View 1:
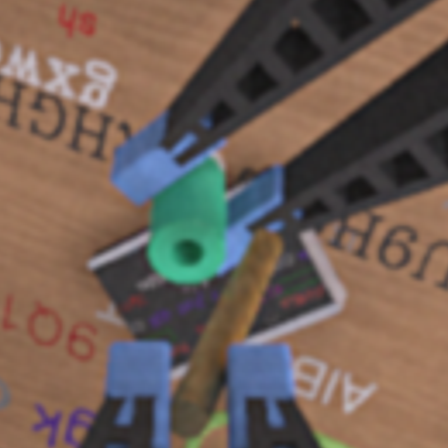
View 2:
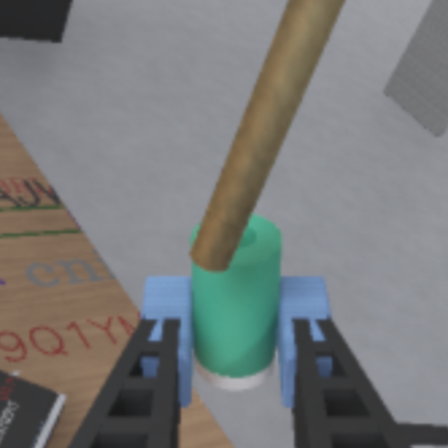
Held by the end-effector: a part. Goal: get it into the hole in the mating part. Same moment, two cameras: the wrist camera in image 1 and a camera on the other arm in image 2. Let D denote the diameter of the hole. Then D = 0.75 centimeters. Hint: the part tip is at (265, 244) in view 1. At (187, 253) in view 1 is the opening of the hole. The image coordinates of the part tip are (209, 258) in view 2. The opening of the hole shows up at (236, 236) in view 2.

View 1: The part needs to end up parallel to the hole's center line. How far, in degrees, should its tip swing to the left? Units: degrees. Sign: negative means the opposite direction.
12.1

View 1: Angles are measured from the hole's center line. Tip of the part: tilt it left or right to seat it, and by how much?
Left by 12.1°

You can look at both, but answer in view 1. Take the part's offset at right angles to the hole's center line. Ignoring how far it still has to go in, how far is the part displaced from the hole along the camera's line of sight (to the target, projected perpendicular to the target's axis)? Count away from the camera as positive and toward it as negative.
-8 mm

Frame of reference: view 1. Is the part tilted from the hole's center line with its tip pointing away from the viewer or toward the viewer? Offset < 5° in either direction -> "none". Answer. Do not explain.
Away

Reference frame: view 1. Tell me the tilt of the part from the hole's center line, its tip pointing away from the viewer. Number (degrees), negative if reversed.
14.6
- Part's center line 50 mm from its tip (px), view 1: (213, 358)
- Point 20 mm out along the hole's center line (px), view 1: (186, 313)
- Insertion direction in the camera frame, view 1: [0.00, -0.72, 0.69]
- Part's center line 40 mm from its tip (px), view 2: (306, 25)
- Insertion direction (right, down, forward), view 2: [0.00, 0.76, 0.65]
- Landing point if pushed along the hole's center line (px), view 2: (210, 297)
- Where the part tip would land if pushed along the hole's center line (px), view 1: (263, 221)
